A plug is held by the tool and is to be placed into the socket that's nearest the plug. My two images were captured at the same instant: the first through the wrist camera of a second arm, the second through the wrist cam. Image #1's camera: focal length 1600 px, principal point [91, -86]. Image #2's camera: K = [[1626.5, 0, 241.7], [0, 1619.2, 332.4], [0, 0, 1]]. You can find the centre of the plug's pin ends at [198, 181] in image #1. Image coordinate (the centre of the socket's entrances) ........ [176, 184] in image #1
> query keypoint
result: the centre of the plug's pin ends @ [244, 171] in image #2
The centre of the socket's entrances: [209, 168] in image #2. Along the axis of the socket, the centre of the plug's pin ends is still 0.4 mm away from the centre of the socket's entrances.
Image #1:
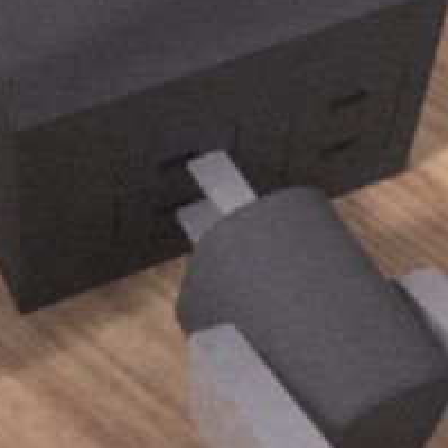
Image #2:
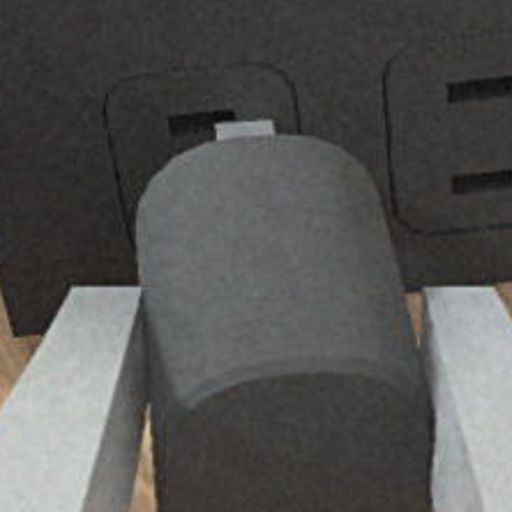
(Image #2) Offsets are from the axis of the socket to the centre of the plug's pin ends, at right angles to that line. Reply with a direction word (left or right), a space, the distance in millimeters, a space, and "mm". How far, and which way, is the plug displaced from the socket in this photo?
right 4.0 mm

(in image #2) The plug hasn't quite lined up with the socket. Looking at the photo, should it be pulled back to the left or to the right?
It should be pulled back to the left.

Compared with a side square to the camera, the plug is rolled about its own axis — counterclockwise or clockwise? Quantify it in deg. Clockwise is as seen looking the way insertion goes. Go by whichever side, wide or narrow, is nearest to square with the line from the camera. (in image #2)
Clockwise, 7°

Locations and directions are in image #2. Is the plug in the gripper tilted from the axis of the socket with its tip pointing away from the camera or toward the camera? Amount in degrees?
0°

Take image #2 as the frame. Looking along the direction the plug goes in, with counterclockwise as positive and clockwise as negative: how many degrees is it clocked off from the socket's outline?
-6°

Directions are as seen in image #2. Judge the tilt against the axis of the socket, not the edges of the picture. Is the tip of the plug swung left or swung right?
It's swung left.

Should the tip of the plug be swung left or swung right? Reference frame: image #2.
It should be swung right.

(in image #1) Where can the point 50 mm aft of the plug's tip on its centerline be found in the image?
[372, 440]

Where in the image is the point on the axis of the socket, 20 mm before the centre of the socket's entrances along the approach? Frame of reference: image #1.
[232, 283]

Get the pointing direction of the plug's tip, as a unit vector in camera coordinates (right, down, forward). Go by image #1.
[-0.46, -0.64, 0.62]

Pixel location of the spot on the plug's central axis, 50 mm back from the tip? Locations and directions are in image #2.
[295, 487]

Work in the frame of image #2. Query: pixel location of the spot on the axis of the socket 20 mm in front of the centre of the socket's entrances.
[212, 277]

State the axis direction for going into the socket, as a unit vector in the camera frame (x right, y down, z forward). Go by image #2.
[-0.03, -0.65, 0.76]

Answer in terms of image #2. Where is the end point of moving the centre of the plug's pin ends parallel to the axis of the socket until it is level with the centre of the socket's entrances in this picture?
[244, 170]

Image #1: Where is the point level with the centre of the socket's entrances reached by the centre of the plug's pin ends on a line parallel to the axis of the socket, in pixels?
[197, 179]

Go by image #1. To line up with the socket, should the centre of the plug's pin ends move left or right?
Left
